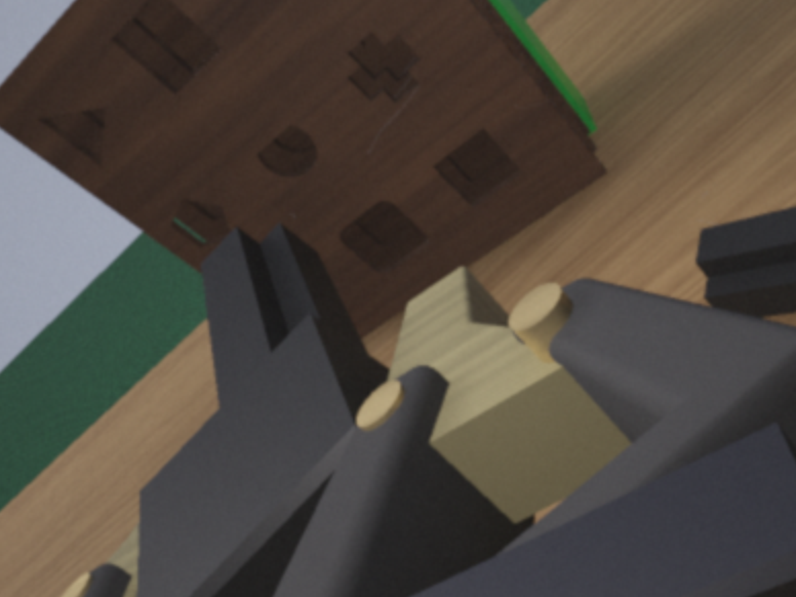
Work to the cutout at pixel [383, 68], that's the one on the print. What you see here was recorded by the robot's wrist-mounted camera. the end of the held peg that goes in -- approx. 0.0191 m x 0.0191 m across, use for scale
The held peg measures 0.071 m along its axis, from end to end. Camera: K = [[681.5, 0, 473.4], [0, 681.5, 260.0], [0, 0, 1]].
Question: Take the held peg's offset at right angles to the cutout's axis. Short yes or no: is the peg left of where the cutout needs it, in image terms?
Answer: Yes

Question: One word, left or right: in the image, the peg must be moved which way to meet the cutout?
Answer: right

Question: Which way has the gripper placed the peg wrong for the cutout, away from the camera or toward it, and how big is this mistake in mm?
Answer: Away from the camera, 9.3 mm.

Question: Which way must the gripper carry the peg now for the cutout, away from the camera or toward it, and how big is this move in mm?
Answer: Toward the camera, 9.3 mm.

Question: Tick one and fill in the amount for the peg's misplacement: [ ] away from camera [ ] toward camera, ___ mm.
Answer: Away from camera, 9.3 mm

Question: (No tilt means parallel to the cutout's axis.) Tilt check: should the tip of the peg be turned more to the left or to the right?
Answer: right

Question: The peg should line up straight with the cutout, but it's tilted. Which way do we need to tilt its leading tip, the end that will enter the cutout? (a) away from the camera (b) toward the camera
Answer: b

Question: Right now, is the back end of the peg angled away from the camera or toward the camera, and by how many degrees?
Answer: Toward the camera, 16 degrees

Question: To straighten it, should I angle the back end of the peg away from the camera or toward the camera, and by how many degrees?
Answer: Away from the camera, 16 degrees
